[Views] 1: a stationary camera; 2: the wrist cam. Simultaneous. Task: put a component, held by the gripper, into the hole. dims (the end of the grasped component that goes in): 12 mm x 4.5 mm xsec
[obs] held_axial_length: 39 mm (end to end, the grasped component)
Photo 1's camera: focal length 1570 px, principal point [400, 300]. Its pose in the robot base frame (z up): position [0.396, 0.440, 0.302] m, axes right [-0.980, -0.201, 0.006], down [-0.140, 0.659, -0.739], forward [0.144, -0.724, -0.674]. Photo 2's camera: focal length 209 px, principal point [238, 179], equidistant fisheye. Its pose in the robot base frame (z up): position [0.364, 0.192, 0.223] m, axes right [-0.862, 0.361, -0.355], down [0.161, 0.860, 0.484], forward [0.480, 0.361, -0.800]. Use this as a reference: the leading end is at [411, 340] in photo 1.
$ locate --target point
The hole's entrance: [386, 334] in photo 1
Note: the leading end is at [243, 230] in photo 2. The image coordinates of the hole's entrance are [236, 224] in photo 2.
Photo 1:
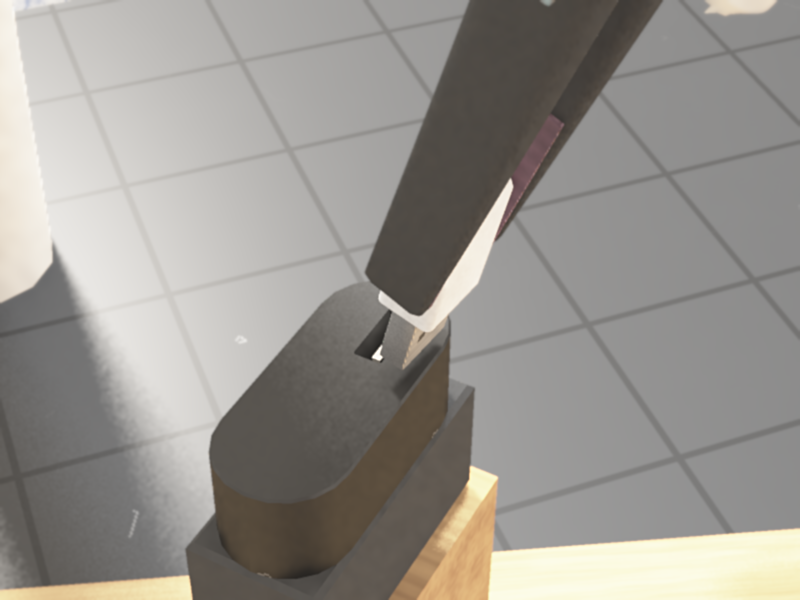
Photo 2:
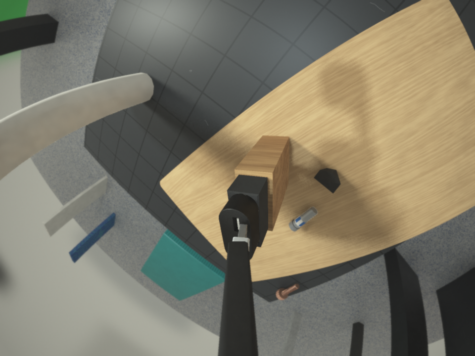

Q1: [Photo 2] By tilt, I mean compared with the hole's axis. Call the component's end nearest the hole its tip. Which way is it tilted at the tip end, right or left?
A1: left
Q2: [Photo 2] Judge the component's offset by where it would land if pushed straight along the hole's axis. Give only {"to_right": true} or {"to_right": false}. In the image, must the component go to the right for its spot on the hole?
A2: {"to_right": false}
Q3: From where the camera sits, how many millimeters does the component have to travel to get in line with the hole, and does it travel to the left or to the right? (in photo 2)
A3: 5.6 mm, to the left
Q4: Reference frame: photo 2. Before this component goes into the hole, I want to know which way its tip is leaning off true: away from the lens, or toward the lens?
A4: Away from the lens
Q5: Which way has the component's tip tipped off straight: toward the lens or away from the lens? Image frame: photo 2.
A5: Away from the lens, by 5°.
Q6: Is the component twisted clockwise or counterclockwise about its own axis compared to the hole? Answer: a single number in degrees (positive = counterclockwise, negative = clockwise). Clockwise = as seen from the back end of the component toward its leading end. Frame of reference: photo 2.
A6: -5
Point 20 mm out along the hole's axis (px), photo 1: [386, 237]
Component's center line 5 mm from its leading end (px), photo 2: [242, 236]
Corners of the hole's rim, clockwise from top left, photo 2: [232, 217], [239, 218], [241, 232], [234, 231]
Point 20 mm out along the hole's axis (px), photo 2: [224, 246]
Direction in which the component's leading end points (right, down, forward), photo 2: [0.13, -0.51, 0.85]
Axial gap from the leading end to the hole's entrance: 0.25 cm
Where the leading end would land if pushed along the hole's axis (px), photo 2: [244, 228]
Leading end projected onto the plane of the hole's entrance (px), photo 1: [411, 352]
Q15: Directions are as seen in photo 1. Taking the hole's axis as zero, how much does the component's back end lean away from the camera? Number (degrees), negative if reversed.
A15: -8
